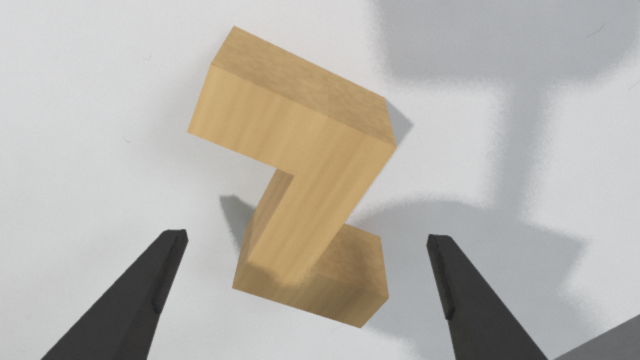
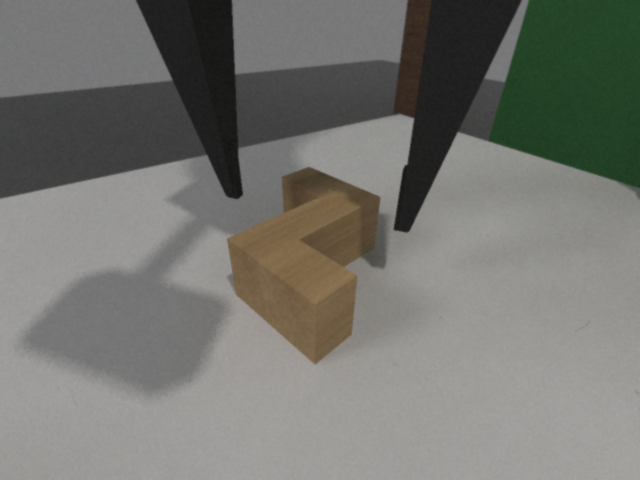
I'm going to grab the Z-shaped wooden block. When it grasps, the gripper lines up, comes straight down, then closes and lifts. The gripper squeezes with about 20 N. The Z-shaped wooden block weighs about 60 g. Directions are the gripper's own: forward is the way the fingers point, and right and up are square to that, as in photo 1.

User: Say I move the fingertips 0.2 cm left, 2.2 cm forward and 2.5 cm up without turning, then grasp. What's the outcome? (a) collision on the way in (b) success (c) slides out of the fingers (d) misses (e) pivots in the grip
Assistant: b

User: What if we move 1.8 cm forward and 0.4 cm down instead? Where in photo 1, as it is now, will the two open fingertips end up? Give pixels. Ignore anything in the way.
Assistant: (202, 208) and (416, 212)

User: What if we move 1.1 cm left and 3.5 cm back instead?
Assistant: (109, 326) and (409, 333)

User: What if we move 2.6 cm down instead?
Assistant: (200, 286) and (415, 291)
